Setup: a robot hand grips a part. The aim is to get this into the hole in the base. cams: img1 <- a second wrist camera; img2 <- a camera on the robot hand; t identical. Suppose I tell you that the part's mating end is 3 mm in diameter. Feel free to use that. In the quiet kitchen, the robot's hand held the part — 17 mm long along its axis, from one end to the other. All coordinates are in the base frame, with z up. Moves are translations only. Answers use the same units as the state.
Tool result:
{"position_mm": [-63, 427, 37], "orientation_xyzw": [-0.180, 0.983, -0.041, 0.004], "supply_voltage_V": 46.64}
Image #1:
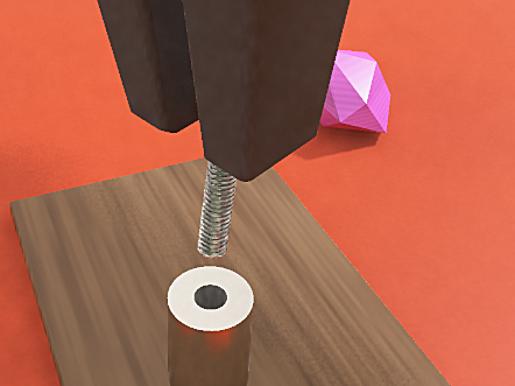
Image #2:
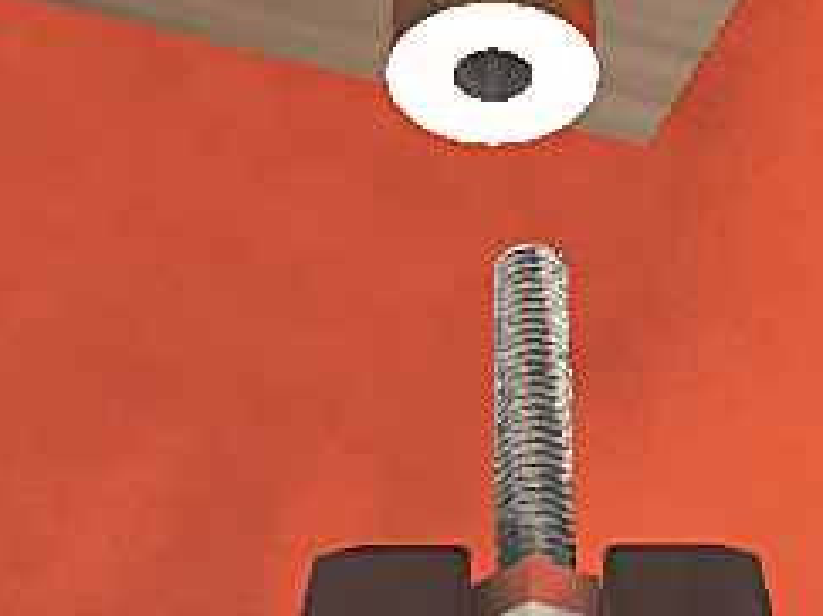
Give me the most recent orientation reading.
[-0.180, 0.983, -0.041, 0.004]

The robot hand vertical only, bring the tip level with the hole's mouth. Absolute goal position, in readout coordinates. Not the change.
[-63, 427, 28]
